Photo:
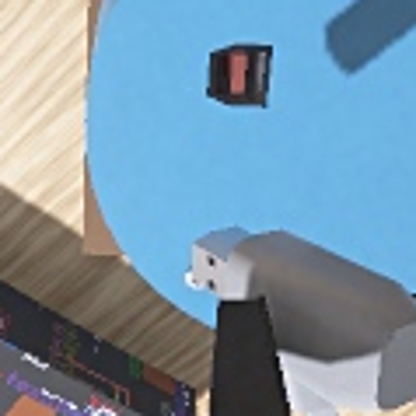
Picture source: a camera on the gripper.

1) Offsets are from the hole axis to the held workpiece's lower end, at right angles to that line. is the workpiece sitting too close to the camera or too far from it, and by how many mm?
too far from the camera, 16.4 mm

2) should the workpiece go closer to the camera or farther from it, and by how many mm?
closer to the camera, 16.4 mm

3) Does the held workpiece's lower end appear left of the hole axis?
Yes

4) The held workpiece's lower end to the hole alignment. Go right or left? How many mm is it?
Right, 10.0 mm

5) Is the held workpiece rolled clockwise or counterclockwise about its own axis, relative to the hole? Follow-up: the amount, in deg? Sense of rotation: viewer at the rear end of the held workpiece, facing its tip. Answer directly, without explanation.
Counterclockwise, 1 degree

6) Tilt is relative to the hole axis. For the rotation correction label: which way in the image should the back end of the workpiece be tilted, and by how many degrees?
Left, 28°

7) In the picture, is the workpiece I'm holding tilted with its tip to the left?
Yes

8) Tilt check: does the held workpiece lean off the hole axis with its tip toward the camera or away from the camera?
Away

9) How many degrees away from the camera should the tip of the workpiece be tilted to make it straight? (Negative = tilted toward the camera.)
-6°
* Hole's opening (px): [239, 75]
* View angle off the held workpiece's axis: 37 degrees
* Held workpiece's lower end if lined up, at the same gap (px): [261, 140]
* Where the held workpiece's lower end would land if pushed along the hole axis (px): [201, 176]
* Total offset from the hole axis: 19.2 mm
